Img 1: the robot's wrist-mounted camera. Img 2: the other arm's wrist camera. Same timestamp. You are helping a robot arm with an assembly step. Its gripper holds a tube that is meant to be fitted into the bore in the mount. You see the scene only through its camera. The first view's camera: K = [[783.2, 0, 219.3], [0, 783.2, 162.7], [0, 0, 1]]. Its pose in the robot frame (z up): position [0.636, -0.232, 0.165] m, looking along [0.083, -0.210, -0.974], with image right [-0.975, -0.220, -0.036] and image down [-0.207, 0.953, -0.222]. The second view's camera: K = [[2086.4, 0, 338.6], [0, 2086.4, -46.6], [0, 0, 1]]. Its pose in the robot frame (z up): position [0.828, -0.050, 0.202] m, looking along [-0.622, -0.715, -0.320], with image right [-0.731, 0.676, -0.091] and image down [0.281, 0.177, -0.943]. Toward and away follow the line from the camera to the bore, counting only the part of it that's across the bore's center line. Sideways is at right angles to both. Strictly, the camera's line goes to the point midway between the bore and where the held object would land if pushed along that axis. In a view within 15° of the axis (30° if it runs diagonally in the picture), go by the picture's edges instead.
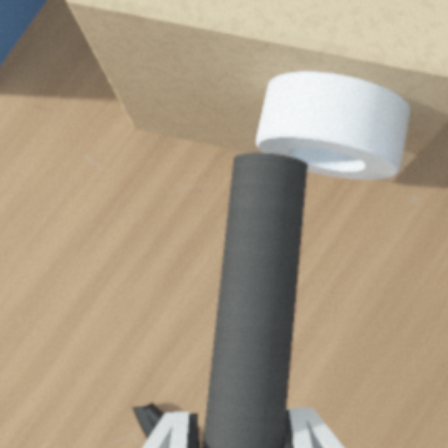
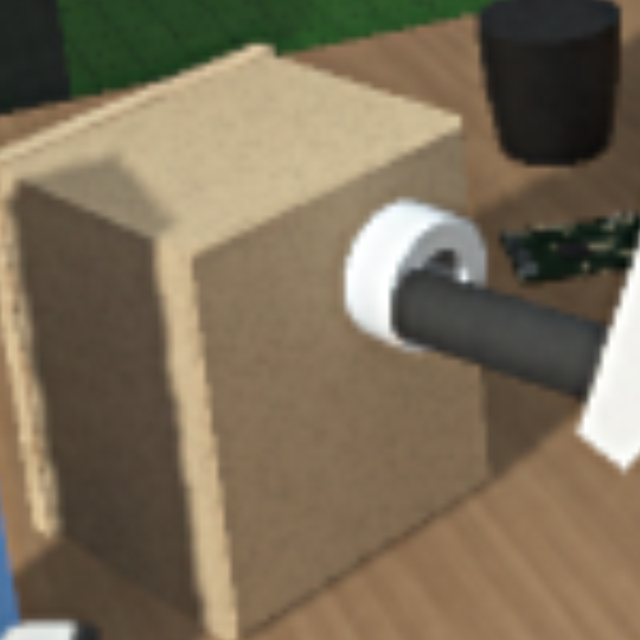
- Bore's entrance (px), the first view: (326, 159)
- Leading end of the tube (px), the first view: (270, 162)
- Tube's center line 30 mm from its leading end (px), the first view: (250, 367)
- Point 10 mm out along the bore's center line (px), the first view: (313, 223)
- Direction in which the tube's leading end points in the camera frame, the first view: [0.11, -0.97, 0.22]
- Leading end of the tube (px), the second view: (413, 304)
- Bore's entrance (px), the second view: (439, 286)
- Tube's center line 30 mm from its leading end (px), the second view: (577, 356)
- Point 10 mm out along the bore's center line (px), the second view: (486, 305)
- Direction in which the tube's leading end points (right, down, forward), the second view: [-0.75, -0.14, 0.64]
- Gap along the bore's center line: 2.5 mm
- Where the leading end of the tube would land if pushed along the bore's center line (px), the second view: (401, 299)
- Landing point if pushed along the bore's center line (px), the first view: (274, 146)
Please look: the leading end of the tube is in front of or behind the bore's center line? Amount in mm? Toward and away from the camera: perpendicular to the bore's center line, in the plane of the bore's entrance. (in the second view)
In front, 7.2 mm
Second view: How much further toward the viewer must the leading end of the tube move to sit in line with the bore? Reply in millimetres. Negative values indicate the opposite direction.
-7.2
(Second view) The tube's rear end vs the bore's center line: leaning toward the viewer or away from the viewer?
Away
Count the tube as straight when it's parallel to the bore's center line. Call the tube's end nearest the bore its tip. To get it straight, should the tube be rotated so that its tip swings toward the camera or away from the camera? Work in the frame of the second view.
Away from the camera
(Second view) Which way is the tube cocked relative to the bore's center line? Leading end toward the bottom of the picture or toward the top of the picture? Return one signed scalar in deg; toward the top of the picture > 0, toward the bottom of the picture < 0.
-4
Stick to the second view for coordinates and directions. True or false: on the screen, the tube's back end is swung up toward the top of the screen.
True
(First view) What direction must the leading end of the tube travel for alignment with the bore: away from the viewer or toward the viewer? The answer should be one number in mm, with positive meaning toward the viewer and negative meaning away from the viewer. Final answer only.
-1.4
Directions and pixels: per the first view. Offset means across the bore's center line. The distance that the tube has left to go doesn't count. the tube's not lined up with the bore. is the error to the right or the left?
to the left
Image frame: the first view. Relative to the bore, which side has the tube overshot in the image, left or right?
Left
